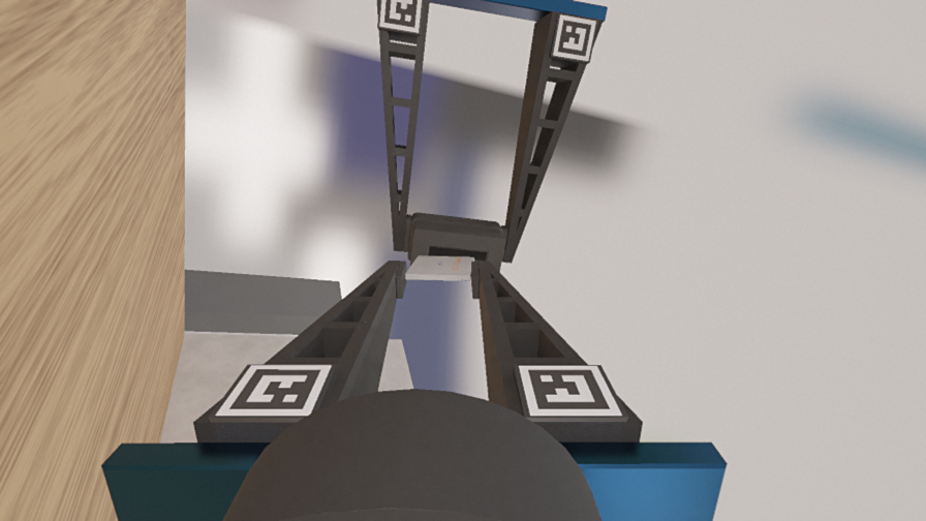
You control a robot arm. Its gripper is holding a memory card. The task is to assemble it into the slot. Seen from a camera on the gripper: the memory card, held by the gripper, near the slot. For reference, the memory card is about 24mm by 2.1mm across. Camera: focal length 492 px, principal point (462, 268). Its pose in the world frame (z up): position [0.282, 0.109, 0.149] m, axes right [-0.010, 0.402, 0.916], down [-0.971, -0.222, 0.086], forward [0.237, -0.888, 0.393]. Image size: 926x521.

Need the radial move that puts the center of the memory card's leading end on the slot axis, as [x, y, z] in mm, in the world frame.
[-0.6, 1.4, 5.8]

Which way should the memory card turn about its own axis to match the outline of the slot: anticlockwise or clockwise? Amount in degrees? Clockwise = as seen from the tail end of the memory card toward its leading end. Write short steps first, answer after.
Across its leading end, its midline runs from (418, 258) to (473, 259)
Matched to the slot, that would run from (418, 254) to (473, 263)
So it's rolled about 7° anticlockwise
Answer: Clockwise, 7 degrees

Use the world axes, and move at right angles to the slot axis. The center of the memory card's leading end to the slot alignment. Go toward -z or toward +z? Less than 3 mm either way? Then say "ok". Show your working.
Move to the right ≈ 5.6 mm, along [0.21, 0.43, 0.88]
Move further from the camera ≈ 2.2 mm, along [-0.80, -0.45, 0.40]
z: 5.6 × 0.88 + 2.2 × 0.4 = 5.8 mm
Answer: +z

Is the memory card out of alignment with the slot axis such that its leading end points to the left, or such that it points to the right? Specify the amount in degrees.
Right, 7 degrees

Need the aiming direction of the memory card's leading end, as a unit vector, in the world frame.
[0.46, -0.78, 0.42]

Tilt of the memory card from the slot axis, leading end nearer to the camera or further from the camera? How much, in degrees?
Further, 9 degrees

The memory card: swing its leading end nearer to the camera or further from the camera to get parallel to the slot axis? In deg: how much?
Nearer, 9 degrees

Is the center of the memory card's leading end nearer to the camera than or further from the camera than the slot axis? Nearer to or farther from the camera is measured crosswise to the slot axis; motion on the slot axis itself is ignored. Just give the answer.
Nearer
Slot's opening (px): (458, 254)
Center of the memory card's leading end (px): (446, 258)
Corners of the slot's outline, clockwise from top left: (429, 246), (487, 252), (485, 261), (428, 255)
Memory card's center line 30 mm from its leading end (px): (438, 276)
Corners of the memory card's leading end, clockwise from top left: (418, 255), (473, 257), (473, 261), (418, 260)
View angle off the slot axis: 20 degrees
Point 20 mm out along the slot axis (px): (462, 270)
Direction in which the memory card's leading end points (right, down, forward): [0.07, -0.23, 0.97]
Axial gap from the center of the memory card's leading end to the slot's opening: 8.7 mm
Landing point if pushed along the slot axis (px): (444, 252)
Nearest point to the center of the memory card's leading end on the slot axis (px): (459, 260)
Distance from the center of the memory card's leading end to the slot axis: 6.0 mm
